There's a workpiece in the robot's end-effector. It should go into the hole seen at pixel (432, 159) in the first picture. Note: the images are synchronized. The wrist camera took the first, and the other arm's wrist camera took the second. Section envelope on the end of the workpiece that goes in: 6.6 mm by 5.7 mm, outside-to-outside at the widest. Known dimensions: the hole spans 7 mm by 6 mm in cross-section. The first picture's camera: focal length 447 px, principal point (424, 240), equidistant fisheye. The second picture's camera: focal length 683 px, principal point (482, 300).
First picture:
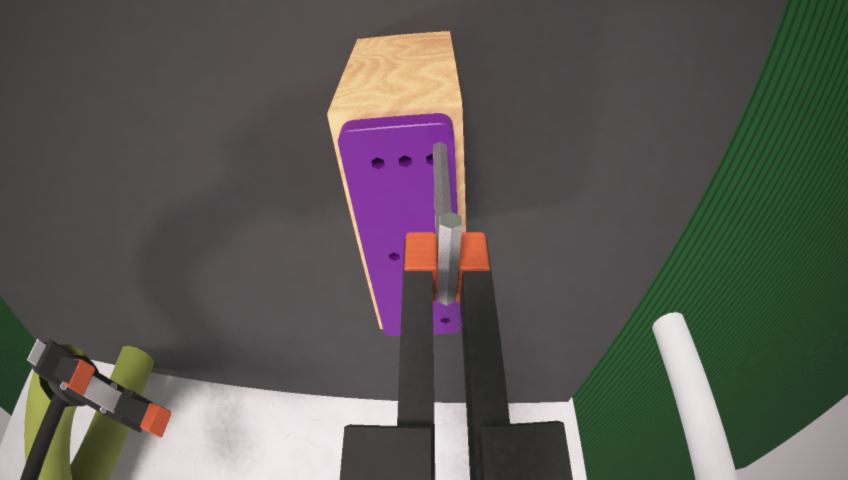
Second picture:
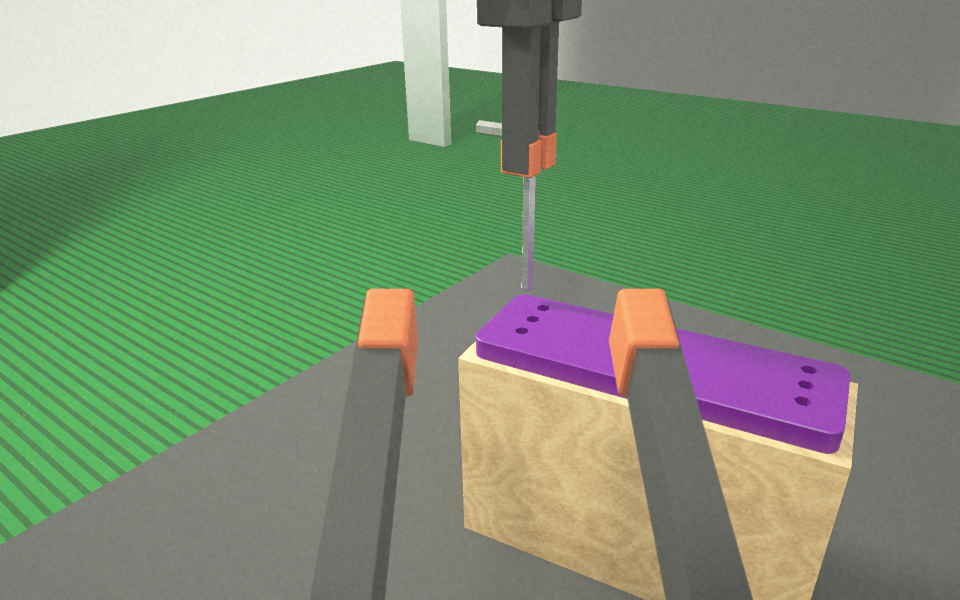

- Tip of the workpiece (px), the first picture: (439, 147)
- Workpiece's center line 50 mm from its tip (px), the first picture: (443, 224)
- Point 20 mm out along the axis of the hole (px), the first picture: (433, 185)
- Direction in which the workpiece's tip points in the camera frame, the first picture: [0.00, -0.69, 0.72]
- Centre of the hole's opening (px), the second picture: (543, 308)
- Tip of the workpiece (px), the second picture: (527, 288)
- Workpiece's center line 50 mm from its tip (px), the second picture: (528, 195)
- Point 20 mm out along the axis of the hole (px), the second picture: (544, 272)
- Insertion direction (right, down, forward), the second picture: [0.01, 0.88, 0.47]
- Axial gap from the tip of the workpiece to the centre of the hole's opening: 7.1 mm
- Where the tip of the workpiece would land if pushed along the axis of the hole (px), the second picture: (527, 300)
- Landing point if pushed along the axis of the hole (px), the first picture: (439, 139)
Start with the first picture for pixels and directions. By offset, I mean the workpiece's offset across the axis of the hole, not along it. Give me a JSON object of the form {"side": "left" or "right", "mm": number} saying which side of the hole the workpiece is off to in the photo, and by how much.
{"side": "right", "mm": 3.3}
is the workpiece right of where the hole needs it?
yes
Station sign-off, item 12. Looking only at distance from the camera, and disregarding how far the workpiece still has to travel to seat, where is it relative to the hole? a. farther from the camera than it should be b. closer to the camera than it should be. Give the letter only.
b
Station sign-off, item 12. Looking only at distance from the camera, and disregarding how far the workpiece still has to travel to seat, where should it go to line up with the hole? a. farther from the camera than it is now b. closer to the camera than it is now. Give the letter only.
a
